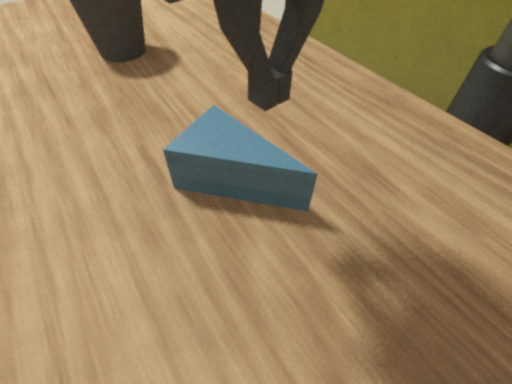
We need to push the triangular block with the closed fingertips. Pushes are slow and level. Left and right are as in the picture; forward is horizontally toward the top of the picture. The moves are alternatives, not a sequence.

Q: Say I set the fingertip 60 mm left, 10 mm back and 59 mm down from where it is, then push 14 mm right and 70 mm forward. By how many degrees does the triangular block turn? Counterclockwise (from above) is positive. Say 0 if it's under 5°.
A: -57

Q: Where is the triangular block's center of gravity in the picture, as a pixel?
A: (230, 160)

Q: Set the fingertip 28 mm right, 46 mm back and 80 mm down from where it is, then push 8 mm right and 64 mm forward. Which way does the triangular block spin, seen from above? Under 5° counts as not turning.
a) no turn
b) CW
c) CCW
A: c

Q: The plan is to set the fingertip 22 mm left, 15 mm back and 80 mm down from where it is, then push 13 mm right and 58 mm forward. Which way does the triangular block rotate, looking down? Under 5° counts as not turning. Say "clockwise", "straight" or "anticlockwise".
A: anticlockwise

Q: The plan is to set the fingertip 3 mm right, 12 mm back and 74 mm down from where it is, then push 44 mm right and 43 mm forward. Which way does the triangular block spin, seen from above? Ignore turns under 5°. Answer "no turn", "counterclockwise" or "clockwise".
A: counterclockwise

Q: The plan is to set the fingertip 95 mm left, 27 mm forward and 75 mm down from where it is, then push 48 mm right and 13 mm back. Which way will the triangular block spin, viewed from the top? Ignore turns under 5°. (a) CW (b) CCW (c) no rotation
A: b

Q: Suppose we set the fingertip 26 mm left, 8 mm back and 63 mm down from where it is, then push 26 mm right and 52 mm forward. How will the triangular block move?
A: It slides, and turns counterclockwise by about 50° (seen from above).
